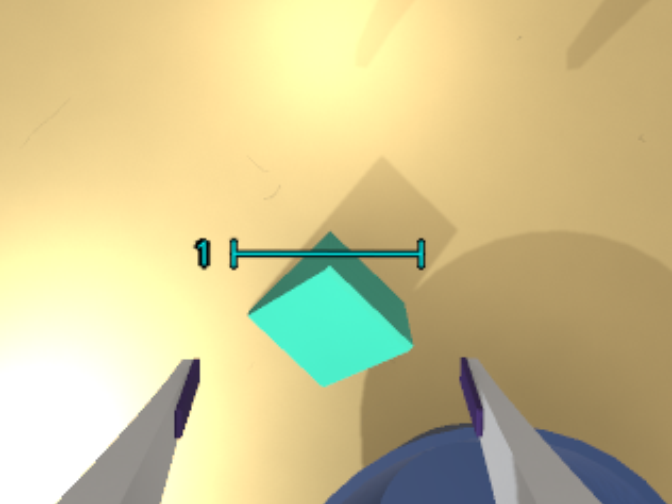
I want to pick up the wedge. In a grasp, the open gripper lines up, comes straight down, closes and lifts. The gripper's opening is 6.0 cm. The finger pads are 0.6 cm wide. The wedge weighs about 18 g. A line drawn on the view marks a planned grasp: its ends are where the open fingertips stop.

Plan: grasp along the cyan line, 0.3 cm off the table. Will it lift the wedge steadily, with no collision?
No
